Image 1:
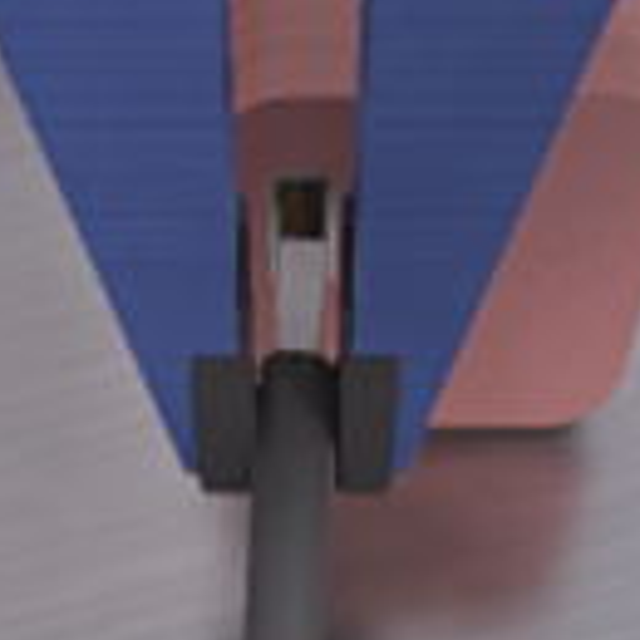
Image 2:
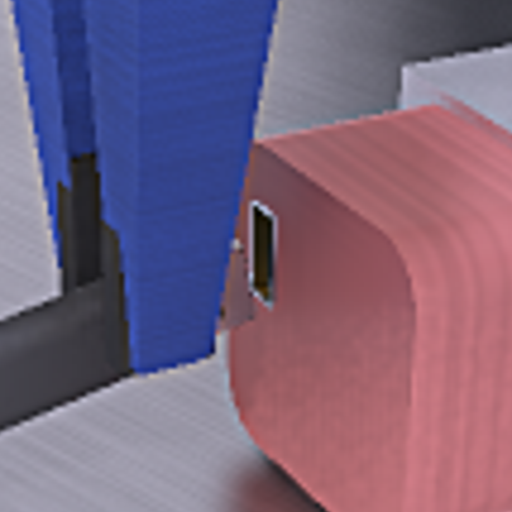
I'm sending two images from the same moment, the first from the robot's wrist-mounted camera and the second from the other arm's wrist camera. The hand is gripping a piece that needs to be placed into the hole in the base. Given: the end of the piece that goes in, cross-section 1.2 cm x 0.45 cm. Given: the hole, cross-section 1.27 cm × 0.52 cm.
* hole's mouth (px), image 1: (302, 230)
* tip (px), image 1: (303, 272)
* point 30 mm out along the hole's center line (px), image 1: (303, 478)
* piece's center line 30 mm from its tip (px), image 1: (288, 551)
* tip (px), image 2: (243, 274)
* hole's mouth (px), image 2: (262, 254)
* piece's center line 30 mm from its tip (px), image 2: (44, 358)
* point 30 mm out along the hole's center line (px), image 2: (62, 299)
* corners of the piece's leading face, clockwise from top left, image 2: (228, 231), (242, 244), (258, 318), (244, 304)
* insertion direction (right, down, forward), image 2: [0.88, -0.25, 0.41]
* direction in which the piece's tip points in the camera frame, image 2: [0.88, -0.40, 0.25]
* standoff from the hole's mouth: 3 mm
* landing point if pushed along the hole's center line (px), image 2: (263, 270)
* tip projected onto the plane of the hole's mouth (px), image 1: (303, 248)

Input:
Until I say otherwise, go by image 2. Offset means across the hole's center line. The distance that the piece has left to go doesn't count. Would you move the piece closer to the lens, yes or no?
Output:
Yes

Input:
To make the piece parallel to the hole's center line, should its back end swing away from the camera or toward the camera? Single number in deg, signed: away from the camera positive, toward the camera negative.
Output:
-9

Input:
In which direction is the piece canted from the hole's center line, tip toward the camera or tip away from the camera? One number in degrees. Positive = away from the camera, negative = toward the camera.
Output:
-9

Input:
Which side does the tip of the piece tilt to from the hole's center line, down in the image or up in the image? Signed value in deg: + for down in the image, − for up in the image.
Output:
-9

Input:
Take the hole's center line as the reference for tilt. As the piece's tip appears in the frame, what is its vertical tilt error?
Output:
Tip tilted up

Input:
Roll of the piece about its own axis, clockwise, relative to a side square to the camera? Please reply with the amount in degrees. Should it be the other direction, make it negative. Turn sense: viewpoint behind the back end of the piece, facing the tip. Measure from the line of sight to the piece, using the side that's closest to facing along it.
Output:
33

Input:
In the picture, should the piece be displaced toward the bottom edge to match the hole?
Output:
No

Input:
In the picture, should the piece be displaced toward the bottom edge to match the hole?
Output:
No
